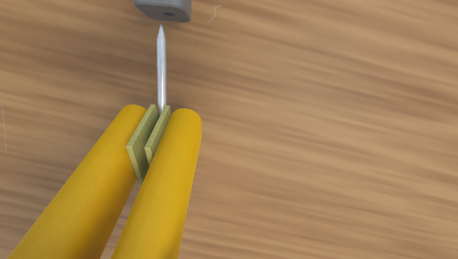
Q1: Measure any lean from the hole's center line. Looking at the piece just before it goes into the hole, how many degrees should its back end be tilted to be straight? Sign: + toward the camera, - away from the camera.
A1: +5°
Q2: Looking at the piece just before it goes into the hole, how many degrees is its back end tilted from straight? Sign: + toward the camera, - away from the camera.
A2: -5°
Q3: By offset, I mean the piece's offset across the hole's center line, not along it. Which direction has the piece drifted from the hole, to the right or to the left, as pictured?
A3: It has drifted to the left.
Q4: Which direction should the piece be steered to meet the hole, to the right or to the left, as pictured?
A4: It should be steered to the right.
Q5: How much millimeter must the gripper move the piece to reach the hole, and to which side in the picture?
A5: 3 mm to the right
